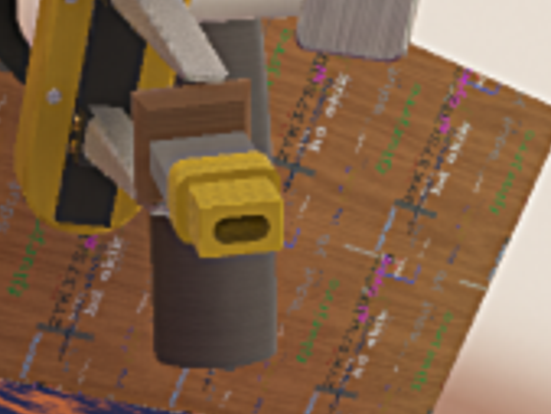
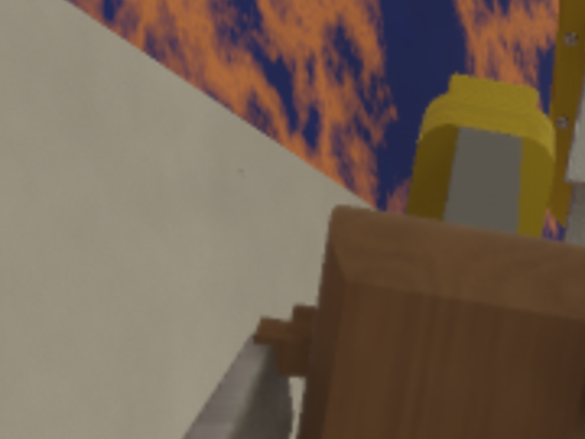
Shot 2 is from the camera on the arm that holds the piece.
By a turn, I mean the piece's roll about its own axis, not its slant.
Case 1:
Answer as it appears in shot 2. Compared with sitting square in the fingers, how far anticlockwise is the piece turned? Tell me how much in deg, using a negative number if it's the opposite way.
-13
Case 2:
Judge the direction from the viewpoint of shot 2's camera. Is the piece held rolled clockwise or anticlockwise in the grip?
Clockwise
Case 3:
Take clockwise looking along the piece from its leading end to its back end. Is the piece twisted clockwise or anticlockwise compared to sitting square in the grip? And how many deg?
13° anticlockwise
